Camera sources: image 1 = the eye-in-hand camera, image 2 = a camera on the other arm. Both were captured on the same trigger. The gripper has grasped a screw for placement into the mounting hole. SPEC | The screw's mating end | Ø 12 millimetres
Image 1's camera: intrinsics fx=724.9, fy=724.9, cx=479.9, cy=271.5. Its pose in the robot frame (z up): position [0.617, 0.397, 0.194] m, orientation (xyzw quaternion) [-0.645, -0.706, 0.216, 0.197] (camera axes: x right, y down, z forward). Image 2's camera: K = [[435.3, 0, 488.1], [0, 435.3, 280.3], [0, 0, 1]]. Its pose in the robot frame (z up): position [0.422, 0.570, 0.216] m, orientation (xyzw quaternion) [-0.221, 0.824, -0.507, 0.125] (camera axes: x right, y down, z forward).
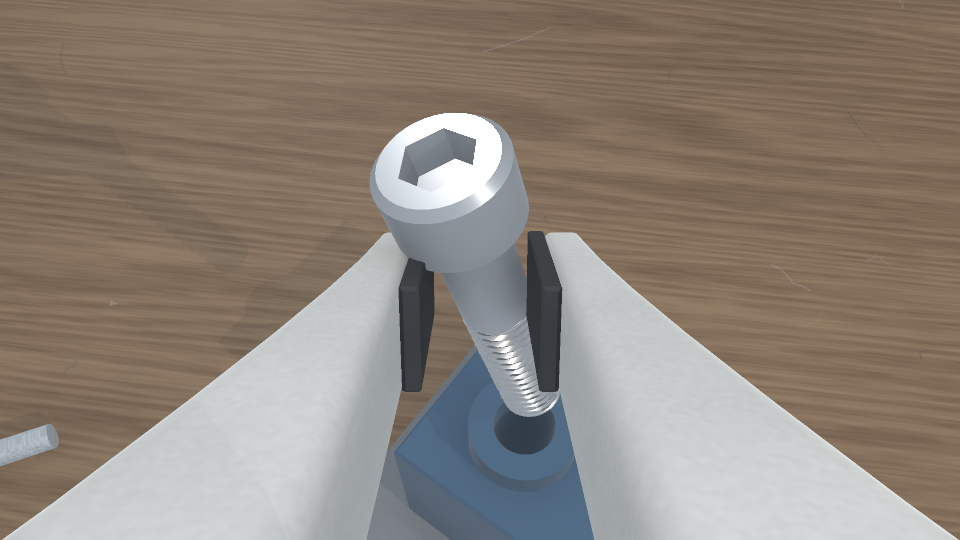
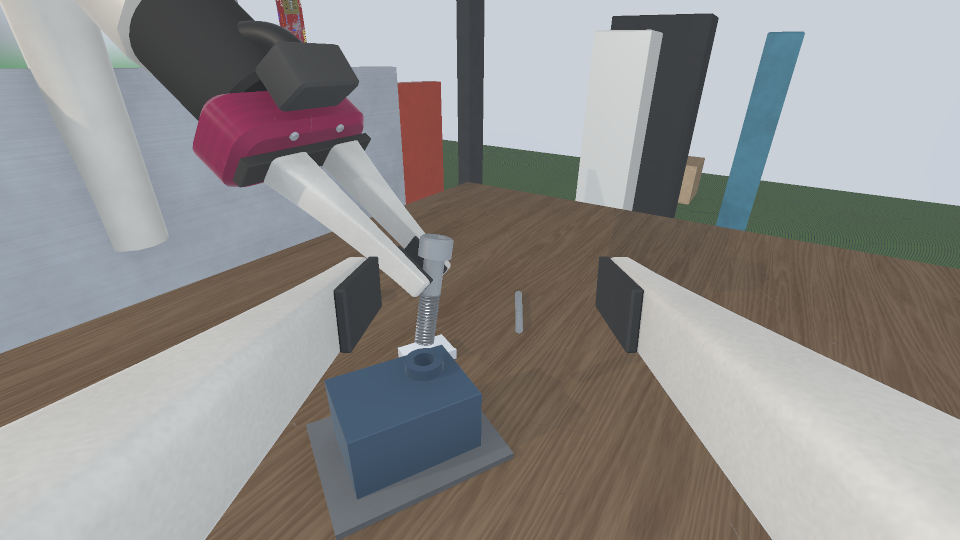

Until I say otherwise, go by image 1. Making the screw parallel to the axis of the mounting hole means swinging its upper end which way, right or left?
right
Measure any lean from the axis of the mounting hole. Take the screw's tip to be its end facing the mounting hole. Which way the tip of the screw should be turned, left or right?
It should be turned to the left.
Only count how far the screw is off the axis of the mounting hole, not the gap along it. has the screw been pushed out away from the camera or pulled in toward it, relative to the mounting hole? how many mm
pushed out away from the camera, 1.6 mm
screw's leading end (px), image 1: (531, 389)
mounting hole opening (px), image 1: (524, 424)
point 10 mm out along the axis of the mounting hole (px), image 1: (526, 404)
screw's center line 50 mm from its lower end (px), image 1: (464, 226)
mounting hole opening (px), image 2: (423, 359)
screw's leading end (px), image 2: (424, 341)
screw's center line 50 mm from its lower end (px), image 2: (434, 260)
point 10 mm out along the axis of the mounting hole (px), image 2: (423, 345)
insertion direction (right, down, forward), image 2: [-0.02, 0.89, 0.45]
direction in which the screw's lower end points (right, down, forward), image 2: [-0.15, 0.95, 0.26]
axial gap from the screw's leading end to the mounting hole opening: 13.8 mm
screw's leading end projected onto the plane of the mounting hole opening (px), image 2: (425, 360)
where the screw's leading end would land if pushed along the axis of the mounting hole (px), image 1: (527, 417)
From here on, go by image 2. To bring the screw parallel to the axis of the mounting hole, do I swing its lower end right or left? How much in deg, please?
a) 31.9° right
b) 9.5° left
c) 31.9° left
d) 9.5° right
d
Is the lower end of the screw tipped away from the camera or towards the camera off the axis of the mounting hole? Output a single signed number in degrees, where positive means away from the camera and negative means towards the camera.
-10.2
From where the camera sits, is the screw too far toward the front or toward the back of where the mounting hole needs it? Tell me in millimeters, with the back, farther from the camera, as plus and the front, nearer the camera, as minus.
-1.4 mm
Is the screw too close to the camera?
Yes.
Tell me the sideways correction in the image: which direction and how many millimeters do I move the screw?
Left, 0.8 mm
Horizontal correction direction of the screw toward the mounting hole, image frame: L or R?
L
